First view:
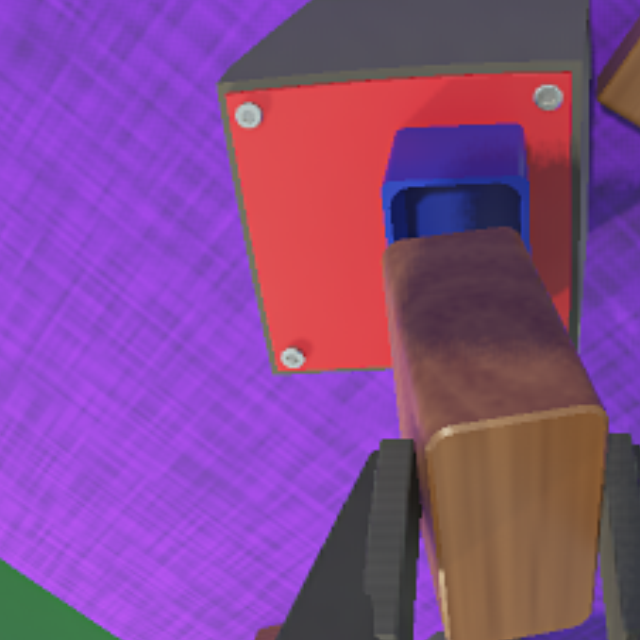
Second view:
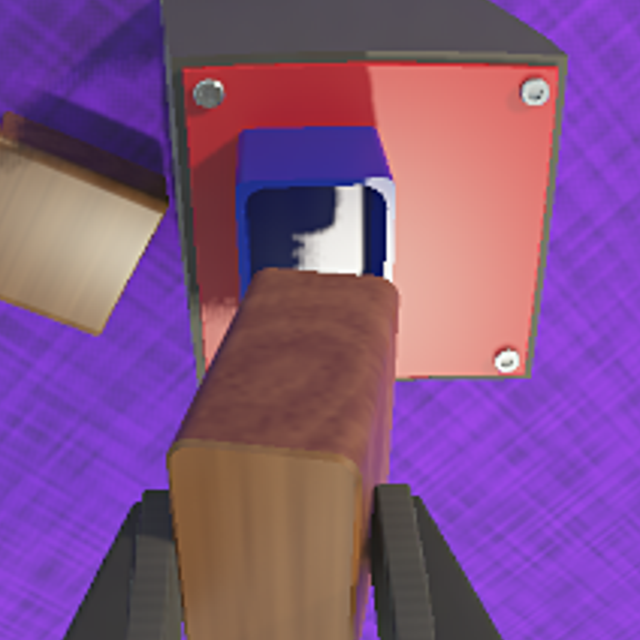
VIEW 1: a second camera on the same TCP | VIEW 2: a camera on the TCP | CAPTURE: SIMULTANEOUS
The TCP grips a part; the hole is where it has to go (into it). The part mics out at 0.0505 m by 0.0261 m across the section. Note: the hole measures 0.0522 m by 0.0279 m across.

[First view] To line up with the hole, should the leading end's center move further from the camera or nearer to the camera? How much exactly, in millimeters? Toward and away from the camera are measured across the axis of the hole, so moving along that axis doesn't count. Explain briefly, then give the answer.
The first view: leading end at (456, 343), hole at (461, 291)
The second view: leading end at (323, 392), hole at (316, 303)
Let g be the gap along the axis, d the offset away from the first view's camera, and s the offset to the right in the first view
s ≈ -0.4 mm
In the first view it looks 10.3 mm out along the axis: 0.51 g + 0.86 d = 10.3
In the second view it looks 16.7 mm out along the axis: 0.49 g - 0.86 d - 0.15 s = 16.7
Solving: g = 26.9 mm, d = -4.0 mm
Final answer: 4.0 mm further
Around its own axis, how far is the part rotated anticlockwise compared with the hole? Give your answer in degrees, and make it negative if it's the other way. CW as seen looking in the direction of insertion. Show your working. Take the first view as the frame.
Across its leading end, its midline runs from (394, 353) to (517, 335)
Matched to the hole, that would run from (394, 353) to (517, 334)
So it's rolled about 1° clockwise
Final answer: -1
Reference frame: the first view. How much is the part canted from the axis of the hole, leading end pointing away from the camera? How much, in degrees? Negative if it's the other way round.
-1
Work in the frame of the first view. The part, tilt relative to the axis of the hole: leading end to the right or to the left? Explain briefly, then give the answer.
Leading end at (456, 343)
50 mm back along its center line: (515, 526)
If it were straight, that would be at (448, 525)
The difference has a component of 66.8 px to the right
At about 6.42 px/mm, that's 66.8 / 6.42 = 10.4 mm
Its back end leans asin(10.4 / 50) = 12° that way, so its leading end points to the left
Final answer: Left
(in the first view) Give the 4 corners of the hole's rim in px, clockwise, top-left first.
(387, 188), (521, 182), (526, 383), (409, 387)
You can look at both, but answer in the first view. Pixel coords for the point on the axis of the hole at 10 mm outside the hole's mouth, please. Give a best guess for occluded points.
(460, 315)
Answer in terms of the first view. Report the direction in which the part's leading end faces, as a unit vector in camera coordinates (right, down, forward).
[-0.23, -0.66, 0.71]
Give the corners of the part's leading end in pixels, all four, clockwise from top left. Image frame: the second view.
(255, 268), (396, 279), (383, 502), (261, 489)
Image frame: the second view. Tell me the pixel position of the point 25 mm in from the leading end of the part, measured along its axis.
(300, 472)
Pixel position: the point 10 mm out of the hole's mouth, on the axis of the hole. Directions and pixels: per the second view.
(319, 327)
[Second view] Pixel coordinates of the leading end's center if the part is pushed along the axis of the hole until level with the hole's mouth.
(316, 320)
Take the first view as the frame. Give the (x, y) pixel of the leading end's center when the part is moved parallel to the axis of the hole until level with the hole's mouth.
(460, 275)
